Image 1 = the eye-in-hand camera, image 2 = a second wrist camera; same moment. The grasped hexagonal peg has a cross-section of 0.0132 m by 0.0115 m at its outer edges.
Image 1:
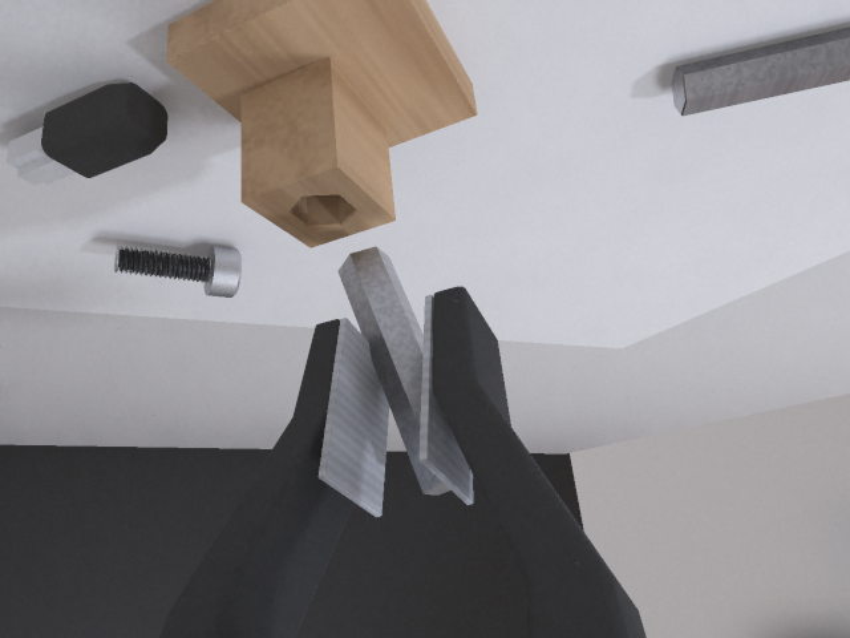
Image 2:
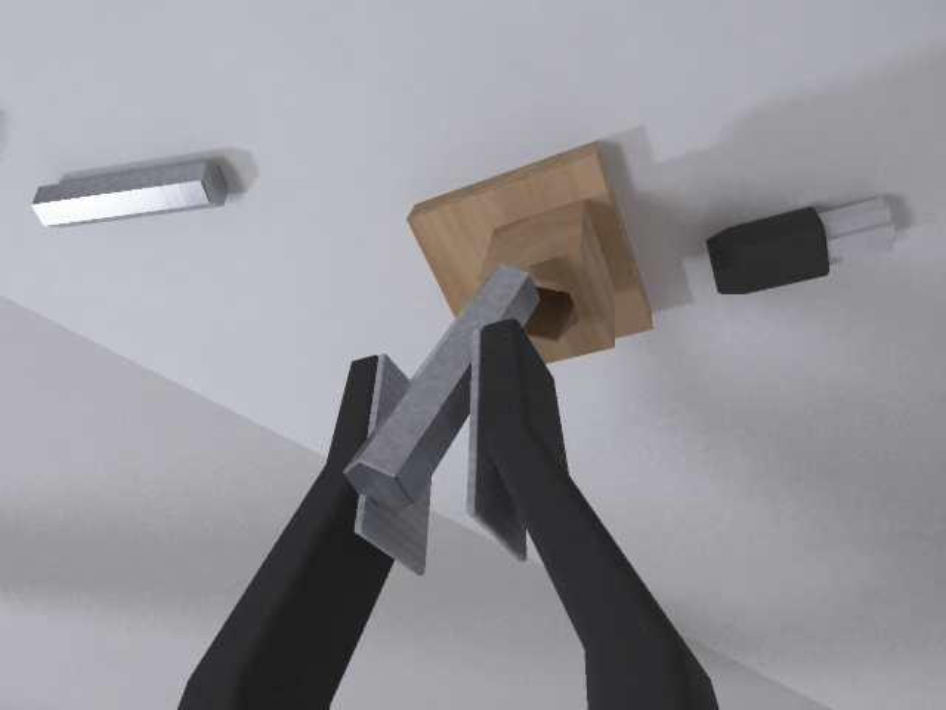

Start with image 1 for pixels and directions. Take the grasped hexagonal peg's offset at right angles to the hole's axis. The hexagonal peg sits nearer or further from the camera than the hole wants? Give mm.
Further, 10.4 mm.

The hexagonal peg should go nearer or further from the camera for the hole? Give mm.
Nearer, 10.4 mm.

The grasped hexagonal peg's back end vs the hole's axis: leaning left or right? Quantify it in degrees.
right, 15°

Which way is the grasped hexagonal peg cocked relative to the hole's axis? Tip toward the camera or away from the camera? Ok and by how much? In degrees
away, 9°

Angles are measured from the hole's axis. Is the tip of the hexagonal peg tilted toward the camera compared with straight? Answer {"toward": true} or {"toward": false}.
{"toward": false}

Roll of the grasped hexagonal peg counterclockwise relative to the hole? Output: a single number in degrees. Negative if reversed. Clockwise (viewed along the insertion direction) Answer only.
0
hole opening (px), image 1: [322, 212]
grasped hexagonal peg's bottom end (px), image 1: [363, 262]
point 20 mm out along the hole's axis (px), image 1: [327, 291]
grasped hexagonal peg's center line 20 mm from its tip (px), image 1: [391, 330]
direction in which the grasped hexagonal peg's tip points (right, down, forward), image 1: [-0.37, -0.82, 0.44]
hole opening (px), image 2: [547, 314]
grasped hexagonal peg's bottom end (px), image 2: [512, 288]
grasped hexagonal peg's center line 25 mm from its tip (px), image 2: [463, 361]
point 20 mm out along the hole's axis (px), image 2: [540, 365]
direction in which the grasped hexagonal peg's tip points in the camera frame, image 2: [0.42, -0.63, 0.66]
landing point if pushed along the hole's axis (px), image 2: [516, 269]
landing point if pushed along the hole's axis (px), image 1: [360, 231]
